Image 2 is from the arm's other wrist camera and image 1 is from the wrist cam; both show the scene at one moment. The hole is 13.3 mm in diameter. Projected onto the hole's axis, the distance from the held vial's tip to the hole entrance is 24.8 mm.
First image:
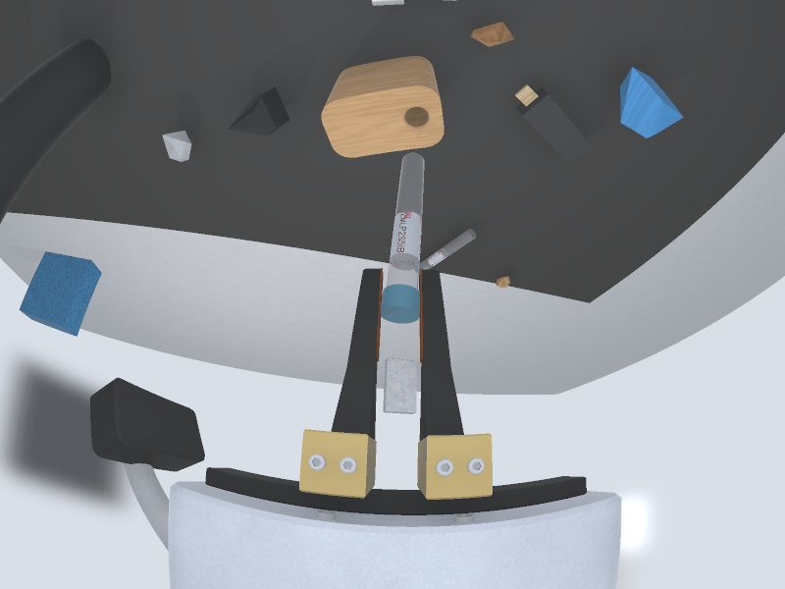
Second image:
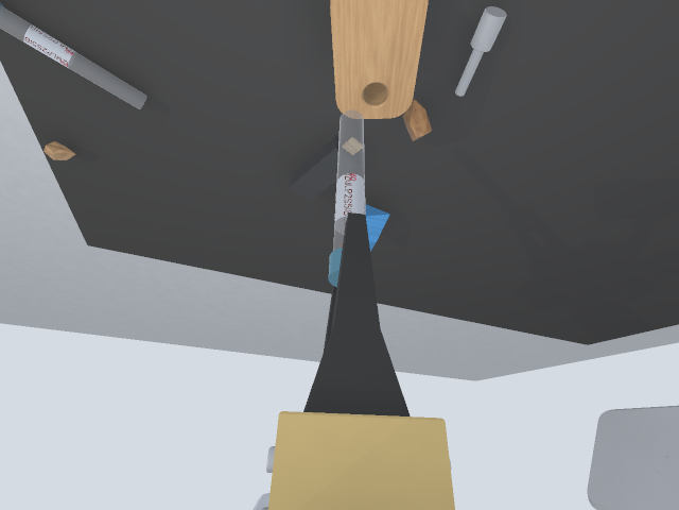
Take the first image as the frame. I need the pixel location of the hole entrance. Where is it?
(416, 117)
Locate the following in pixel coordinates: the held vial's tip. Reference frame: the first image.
(413, 160)
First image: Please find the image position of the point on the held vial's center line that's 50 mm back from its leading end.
(407, 231)
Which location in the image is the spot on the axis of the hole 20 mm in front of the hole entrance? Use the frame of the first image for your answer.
(418, 135)
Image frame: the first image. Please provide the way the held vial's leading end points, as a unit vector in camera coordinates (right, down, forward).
[0.09, -0.87, 0.49]
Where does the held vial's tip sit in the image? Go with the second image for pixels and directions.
(351, 119)
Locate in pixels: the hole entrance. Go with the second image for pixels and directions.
(375, 95)
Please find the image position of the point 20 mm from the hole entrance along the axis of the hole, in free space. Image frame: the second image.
(376, 120)
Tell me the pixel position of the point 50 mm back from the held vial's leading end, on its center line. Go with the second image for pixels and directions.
(350, 195)
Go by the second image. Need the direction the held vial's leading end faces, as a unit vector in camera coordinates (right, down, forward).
[0.03, -0.83, 0.55]
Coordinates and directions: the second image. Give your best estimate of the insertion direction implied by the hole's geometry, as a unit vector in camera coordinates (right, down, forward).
[0.03, -0.87, 0.50]
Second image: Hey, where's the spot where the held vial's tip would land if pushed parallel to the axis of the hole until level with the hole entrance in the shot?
(352, 88)
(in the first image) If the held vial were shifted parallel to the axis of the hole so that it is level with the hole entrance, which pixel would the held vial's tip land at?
(412, 136)
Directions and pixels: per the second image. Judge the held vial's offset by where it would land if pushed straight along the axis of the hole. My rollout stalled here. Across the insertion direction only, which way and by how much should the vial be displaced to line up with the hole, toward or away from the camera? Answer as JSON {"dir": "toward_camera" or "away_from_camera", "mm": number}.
{"dir": "away_from_camera", "mm": 4.6}
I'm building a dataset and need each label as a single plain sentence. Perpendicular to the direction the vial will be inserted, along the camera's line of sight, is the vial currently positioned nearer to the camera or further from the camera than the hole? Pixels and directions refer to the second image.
It is positioned nearer to the camera.
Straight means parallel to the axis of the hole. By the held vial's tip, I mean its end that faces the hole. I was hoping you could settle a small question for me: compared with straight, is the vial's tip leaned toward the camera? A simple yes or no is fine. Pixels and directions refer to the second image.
No
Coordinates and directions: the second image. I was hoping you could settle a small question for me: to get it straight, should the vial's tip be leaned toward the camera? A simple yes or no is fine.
Yes
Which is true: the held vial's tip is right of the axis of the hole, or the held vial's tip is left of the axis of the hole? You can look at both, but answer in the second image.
left
